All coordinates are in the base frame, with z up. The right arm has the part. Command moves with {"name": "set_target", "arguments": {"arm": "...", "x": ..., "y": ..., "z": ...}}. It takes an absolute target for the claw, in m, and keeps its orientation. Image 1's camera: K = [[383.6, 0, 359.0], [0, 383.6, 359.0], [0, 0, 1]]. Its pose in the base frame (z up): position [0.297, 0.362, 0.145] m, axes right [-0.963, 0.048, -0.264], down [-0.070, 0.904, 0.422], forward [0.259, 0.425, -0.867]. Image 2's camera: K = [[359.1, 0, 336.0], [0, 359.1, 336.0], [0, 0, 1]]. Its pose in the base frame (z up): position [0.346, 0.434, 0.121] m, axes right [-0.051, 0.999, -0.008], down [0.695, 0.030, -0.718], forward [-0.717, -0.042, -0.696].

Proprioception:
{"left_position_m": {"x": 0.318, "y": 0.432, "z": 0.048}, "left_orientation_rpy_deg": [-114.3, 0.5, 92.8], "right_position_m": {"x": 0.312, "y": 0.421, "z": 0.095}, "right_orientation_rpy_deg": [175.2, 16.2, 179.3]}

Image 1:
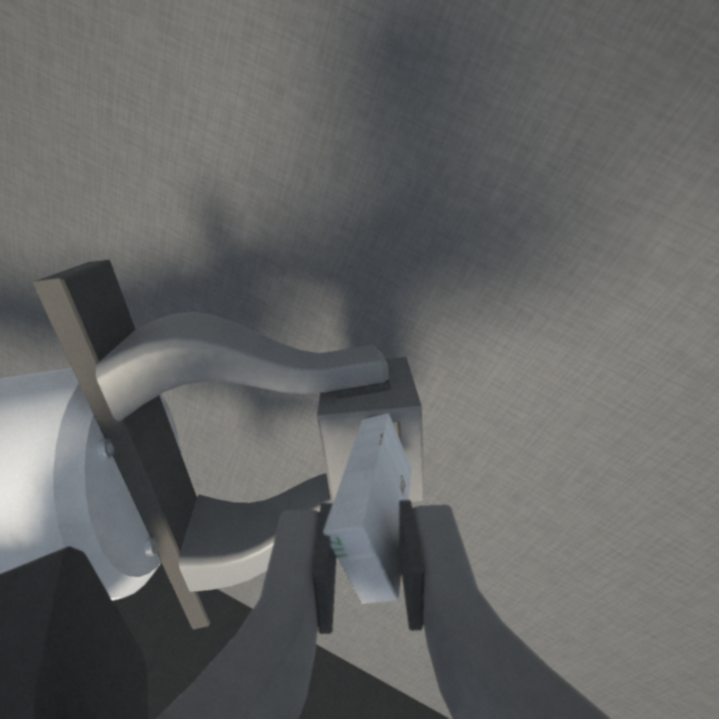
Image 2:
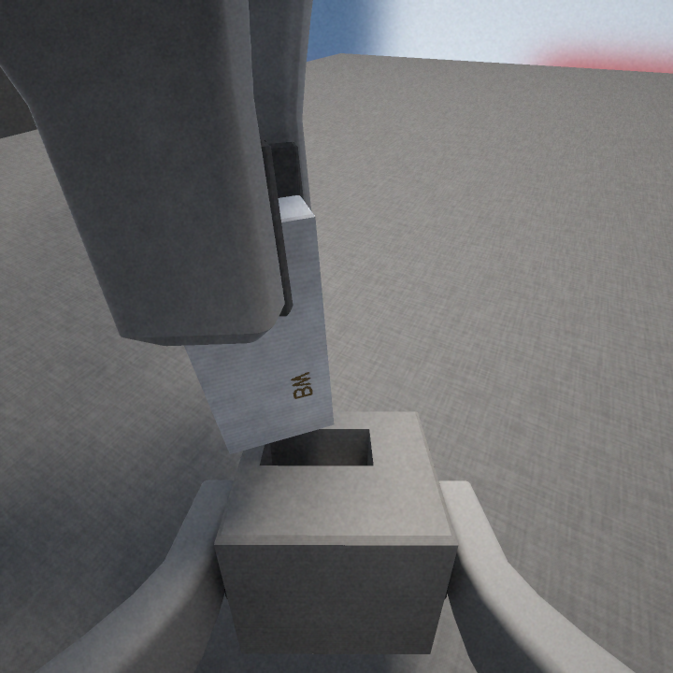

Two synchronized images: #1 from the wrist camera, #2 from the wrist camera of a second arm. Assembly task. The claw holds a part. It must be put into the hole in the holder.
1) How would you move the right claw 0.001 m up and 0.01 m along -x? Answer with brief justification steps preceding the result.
Now at {"x": 0.312, "y": 0.421, "z": 0.095}
Move by {"x": -0.010, "y": 0.000, "z": 0.001}
x: 0.312 - 0.010 = 0.302
y: 0.421 + 0.000 = 0.421
z: 0.095 + 0.001 = 0.096
Answer: {"name": "set_target", "arguments": {"arm": "right", "x": 0.302, "y": 0.421, "z": 0.096}}
